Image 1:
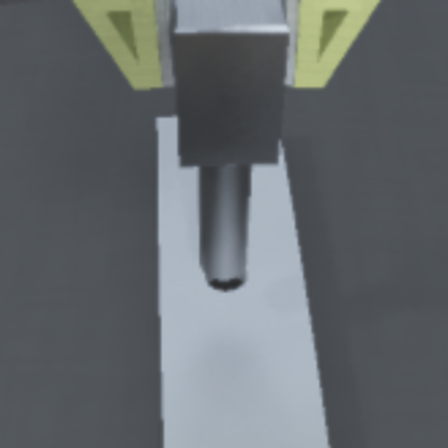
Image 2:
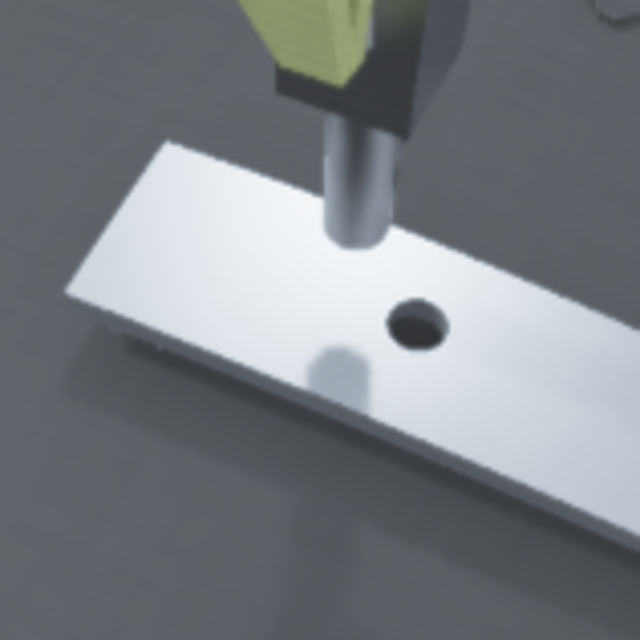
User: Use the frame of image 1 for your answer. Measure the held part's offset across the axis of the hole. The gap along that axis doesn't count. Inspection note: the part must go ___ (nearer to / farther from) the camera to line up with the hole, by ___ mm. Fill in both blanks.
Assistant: Farther from, 11.9 mm
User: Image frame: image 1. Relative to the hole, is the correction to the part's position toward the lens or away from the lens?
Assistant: Away from the lens
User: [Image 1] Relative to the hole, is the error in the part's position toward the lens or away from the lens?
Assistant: Toward the lens
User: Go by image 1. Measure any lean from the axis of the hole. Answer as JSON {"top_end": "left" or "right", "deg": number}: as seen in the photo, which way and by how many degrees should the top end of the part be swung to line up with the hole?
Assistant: {"top_end": "left", "deg": 2}
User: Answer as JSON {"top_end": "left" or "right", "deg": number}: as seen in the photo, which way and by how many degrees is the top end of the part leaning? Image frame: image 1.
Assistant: {"top_end": "right", "deg": 2}
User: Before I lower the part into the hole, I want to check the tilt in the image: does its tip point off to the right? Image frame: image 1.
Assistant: No
